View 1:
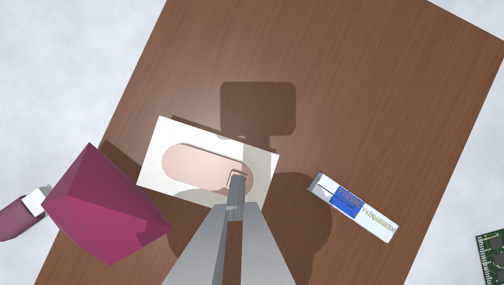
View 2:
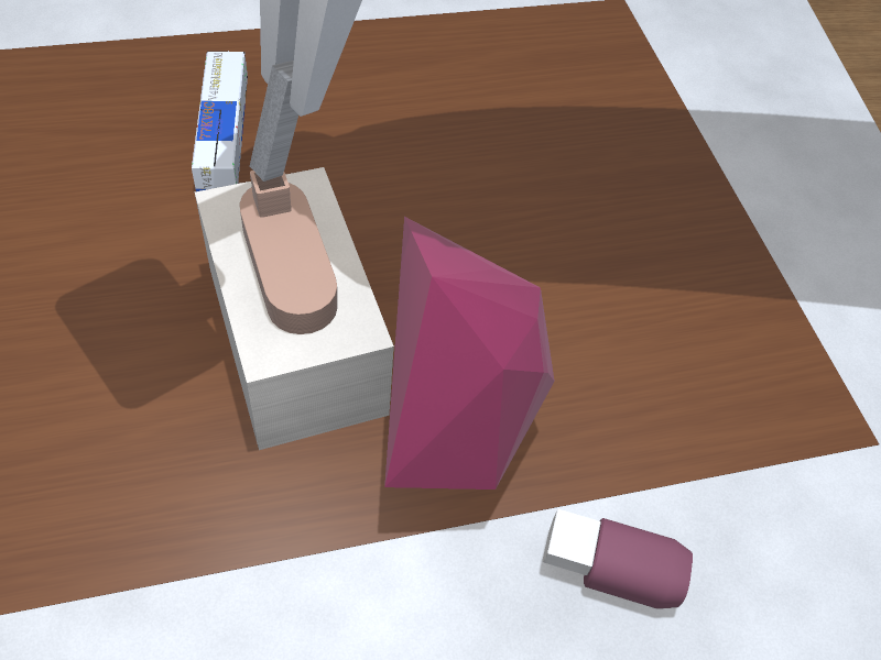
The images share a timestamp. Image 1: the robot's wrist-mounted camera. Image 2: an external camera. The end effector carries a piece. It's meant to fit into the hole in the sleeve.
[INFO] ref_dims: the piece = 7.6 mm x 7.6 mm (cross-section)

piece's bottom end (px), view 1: (238, 181)
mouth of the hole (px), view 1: (237, 182)
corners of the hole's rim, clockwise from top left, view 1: (233, 173), (246, 177), (242, 191), (228, 186)
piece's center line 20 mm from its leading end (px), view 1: (236, 196)
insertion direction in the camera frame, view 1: [-0.09, -0.02, 1.00]
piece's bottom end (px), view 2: (266, 170)
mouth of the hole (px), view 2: (269, 179)
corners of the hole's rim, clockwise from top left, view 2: (254, 172), (279, 168), (285, 185), (259, 190)
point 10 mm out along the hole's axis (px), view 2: (267, 156)
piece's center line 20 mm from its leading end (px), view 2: (278, 121)
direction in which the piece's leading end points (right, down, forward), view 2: [-0.31, 0.62, 0.72]
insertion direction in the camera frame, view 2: [-0.07, 0.58, 0.81]
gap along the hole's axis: 4.1 mm
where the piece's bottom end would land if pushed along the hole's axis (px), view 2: (267, 179)
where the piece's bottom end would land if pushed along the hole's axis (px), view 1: (238, 181)
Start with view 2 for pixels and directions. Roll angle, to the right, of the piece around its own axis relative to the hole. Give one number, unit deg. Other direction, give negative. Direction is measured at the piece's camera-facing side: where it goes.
22
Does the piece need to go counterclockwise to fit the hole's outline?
No
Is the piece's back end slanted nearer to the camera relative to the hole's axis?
no
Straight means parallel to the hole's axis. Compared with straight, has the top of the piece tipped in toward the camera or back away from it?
It has tipped 2 degrees back away from the camera.
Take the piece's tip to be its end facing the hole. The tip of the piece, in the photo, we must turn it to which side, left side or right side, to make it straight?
right
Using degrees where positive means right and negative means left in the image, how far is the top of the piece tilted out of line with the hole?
15°
